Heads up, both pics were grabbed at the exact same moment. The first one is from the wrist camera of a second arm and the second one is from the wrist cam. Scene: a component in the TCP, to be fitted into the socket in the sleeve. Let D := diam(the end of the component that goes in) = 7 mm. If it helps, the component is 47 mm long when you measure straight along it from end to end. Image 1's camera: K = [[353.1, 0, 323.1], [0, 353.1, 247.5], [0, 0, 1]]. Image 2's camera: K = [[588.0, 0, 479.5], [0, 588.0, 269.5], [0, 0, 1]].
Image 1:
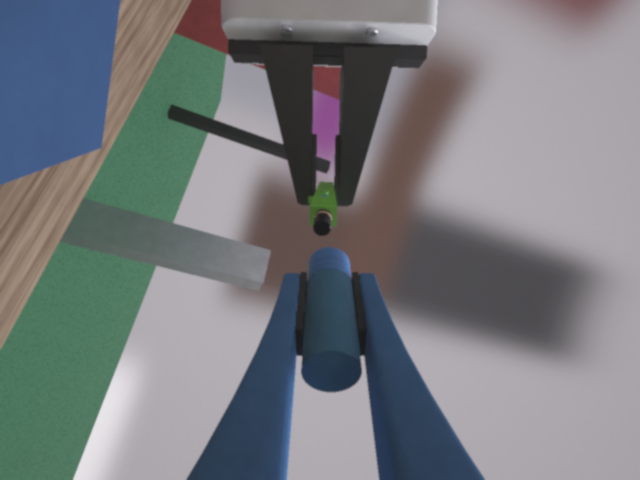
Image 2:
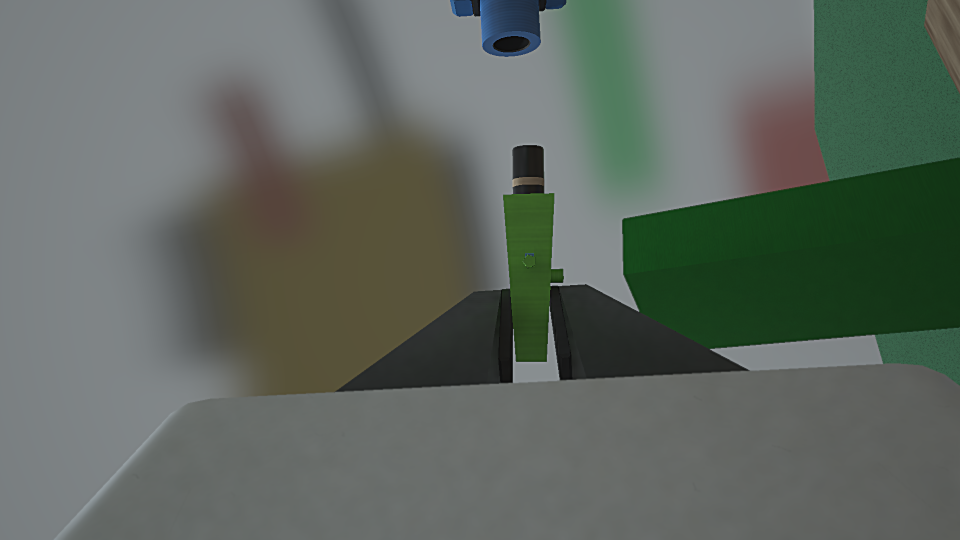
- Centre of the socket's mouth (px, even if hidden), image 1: [328, 264]
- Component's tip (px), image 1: [322, 228]
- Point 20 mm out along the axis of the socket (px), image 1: [328, 235]
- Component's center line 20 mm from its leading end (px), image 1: [324, 207]
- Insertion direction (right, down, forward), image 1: [0.00, 0.50, -0.86]
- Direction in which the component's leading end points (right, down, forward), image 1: [-0.04, 0.49, -0.87]
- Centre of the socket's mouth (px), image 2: [511, 44]
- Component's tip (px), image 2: [527, 148]
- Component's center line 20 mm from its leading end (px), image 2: [529, 238]
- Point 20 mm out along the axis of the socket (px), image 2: [516, 132]
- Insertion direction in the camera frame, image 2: [-0.05, -1.00, 0.05]
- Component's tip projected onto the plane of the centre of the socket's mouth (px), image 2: [521, 42]
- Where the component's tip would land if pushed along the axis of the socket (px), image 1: [321, 262]
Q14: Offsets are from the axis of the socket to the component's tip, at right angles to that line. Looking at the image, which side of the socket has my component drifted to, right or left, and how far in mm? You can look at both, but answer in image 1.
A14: Left, 2.3 mm
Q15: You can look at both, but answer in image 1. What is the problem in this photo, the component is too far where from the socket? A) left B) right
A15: A
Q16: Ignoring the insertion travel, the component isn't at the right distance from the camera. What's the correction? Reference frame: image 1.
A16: Move it farther from the camera.
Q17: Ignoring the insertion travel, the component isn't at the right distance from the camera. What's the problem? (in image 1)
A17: It's too close to the camera.
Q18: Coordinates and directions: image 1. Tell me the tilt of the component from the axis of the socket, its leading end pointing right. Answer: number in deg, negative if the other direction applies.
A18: -2
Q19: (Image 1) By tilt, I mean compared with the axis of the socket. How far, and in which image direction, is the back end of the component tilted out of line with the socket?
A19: 2° to the right
